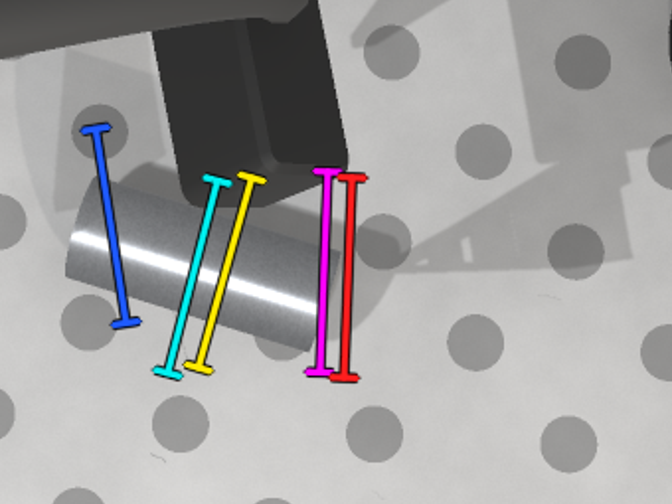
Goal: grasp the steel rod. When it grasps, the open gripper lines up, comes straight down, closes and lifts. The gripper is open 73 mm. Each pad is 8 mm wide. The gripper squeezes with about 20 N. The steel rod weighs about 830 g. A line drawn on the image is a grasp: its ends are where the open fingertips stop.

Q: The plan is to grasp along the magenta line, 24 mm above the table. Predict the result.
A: It slips out of the fingers as they lift.
